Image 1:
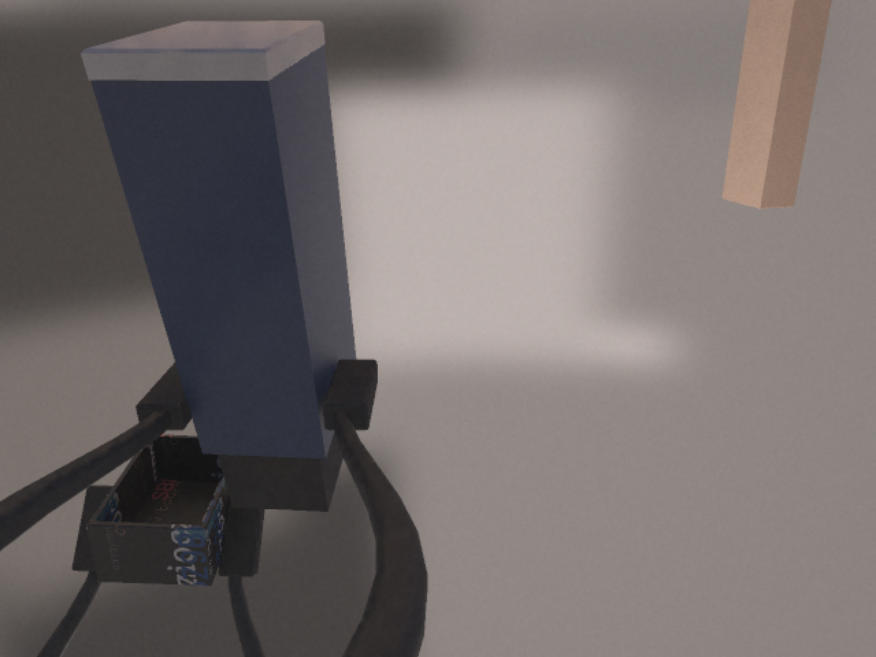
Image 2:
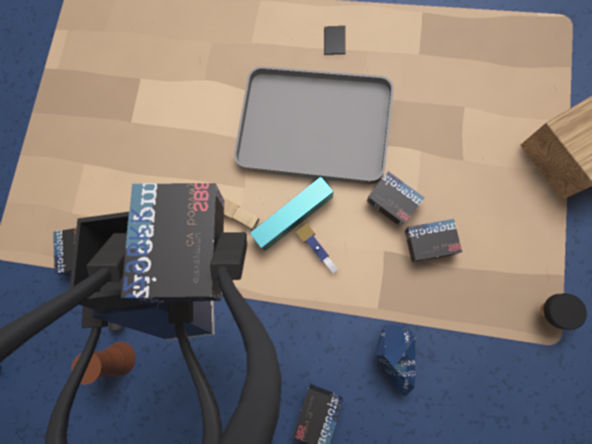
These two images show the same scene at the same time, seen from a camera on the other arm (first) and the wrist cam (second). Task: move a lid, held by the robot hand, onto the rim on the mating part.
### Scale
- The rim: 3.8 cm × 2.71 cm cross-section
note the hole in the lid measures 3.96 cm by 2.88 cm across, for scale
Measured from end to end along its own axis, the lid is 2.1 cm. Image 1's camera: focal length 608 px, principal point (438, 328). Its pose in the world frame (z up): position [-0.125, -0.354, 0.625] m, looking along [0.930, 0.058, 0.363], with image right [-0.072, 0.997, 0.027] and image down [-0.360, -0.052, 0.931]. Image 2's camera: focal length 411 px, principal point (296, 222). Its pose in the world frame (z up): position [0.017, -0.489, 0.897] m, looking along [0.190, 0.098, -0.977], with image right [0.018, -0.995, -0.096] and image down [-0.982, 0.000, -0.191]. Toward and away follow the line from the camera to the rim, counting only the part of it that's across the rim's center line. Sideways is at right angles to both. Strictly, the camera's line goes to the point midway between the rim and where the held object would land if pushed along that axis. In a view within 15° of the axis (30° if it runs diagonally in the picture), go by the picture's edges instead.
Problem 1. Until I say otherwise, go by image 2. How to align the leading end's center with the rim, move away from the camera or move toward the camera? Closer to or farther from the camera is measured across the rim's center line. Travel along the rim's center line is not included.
away
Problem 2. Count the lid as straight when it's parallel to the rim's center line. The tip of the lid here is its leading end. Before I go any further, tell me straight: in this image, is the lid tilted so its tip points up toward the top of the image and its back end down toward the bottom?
Yes
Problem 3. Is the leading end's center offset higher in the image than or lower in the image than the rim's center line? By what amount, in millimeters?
21.1 mm higher
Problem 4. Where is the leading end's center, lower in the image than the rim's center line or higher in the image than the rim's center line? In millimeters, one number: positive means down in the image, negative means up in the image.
-21.1
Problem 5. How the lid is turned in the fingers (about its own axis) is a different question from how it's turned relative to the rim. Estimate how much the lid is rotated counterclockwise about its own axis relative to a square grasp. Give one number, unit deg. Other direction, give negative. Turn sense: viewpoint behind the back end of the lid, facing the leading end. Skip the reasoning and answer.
0
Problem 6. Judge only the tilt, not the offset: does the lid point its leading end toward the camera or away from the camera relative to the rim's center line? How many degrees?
9° away
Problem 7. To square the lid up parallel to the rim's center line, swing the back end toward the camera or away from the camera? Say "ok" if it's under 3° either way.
away
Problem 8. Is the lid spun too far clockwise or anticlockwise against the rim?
clockwise
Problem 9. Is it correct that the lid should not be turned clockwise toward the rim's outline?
Yes
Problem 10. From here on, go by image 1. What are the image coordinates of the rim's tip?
(298, 460)
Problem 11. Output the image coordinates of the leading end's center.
(174, 476)
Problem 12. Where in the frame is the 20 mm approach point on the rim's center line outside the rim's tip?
(306, 505)
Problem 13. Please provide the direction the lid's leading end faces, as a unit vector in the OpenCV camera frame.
[0.08, -0.90, -0.43]
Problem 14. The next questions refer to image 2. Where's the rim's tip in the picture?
(103, 254)
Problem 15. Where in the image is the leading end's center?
(184, 249)
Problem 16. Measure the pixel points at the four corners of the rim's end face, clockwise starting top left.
(77, 218), (135, 210), (131, 293), (68, 301)
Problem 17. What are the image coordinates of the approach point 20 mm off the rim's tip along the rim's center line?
(76, 238)
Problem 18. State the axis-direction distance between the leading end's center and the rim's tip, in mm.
4.3
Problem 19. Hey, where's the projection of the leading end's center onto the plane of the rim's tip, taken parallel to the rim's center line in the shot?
(188, 252)
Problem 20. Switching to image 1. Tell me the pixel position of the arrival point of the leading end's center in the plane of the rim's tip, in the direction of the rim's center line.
(170, 466)
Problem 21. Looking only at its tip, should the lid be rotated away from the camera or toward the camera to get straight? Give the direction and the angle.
Toward the camera, 4°
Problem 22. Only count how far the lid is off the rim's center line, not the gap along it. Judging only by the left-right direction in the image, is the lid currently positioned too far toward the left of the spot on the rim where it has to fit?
Yes
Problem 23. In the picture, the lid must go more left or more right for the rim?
More right
